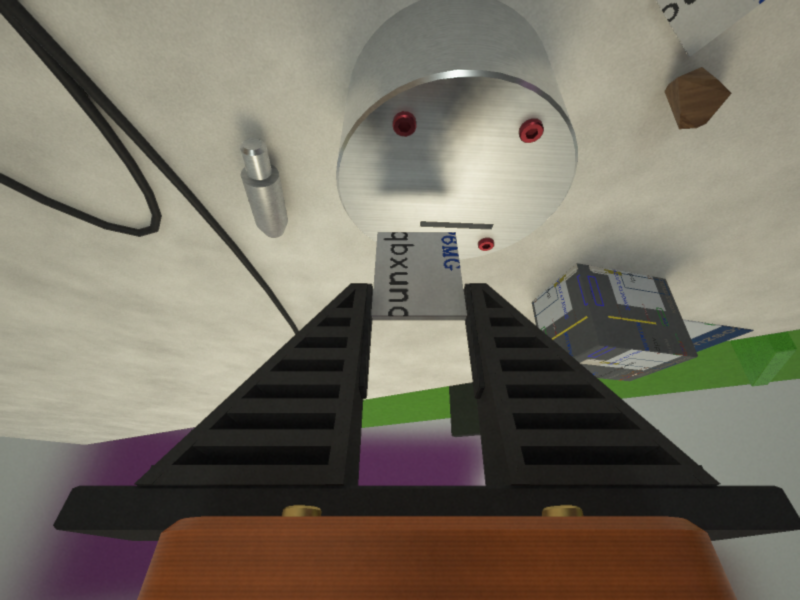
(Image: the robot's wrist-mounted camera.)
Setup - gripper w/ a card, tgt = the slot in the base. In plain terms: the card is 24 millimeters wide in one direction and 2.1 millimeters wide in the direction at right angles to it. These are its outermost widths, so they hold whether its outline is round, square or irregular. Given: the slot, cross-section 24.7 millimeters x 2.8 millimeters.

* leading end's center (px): [416, 234]
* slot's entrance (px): [456, 225]
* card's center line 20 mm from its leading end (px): [417, 282]
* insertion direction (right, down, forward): [0.01, -0.87, 0.49]
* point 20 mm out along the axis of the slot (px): [460, 274]
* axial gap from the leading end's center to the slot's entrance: 9 mm
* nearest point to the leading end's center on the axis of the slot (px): [458, 247]
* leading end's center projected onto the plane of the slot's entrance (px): [416, 211]
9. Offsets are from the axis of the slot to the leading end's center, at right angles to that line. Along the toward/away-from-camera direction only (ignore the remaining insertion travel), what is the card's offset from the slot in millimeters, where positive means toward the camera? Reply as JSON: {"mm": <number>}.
{"mm": 8}
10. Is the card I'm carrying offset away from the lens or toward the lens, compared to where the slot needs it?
It's offset toward the lens.
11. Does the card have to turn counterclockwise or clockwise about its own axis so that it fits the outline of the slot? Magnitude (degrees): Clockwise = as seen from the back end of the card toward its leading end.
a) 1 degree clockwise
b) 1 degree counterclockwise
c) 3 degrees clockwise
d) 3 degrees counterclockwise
c
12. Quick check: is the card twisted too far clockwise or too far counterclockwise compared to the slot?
counterclockwise
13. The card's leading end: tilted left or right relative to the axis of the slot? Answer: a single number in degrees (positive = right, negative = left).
-2
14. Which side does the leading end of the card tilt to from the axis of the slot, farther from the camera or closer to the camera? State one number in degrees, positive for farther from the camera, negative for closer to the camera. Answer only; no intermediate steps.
9
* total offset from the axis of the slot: 15 mm
